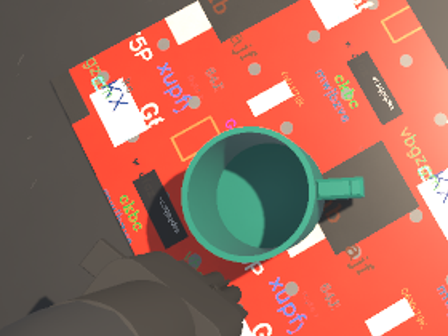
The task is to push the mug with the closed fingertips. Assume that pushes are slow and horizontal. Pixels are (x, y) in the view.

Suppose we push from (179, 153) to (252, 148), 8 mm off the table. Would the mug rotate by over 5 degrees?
Yes
